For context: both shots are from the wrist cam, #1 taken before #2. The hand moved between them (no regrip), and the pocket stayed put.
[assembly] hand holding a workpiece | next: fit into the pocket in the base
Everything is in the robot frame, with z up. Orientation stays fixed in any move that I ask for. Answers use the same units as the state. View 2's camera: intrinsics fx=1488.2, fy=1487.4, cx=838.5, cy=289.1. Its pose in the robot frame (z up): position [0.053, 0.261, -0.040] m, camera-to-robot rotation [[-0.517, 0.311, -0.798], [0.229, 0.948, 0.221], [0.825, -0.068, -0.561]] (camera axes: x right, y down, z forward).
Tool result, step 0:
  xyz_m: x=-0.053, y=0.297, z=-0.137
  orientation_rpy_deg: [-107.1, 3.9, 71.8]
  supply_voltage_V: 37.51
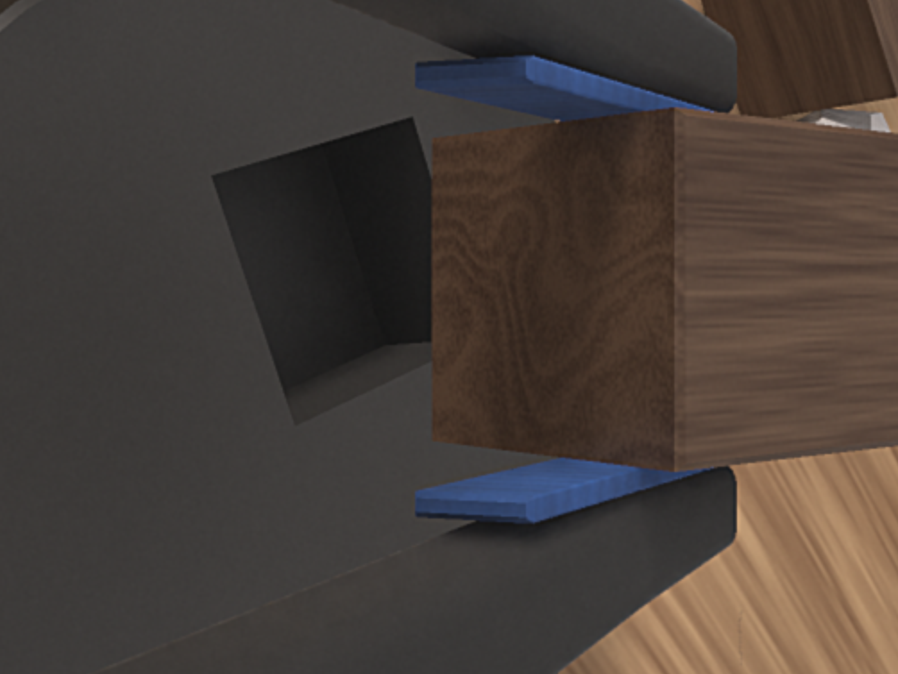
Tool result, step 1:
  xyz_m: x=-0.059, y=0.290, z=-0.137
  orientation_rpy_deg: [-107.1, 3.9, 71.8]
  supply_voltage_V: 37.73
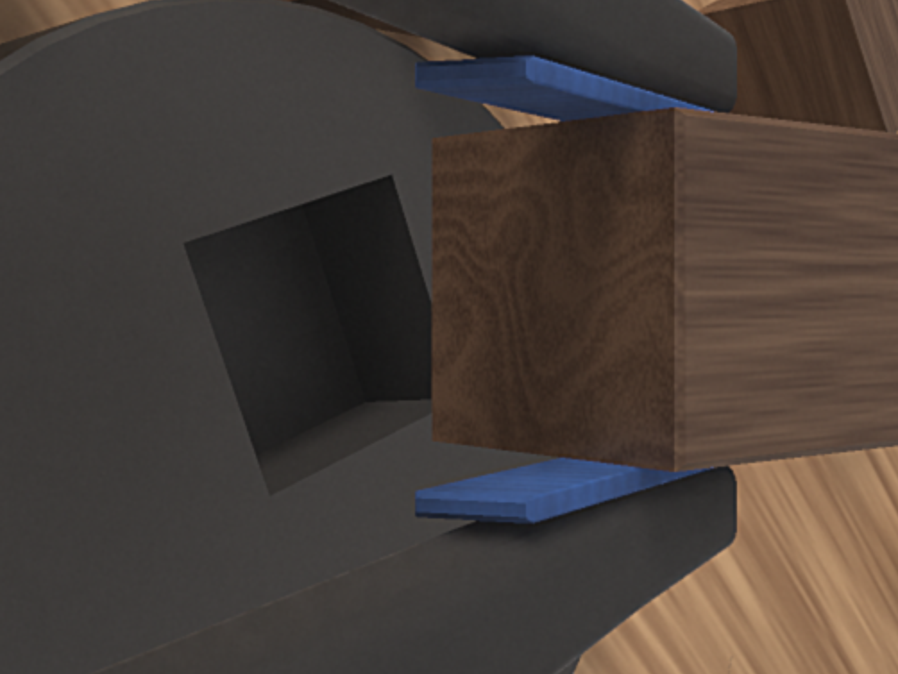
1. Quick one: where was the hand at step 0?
x=-0.053, y=0.297, z=-0.137

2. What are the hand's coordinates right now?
x=-0.059, y=0.290, z=-0.137

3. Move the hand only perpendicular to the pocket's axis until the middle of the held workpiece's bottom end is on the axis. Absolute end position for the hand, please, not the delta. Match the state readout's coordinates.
x=-0.064, y=0.294, z=-0.137

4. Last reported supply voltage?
37.73 V
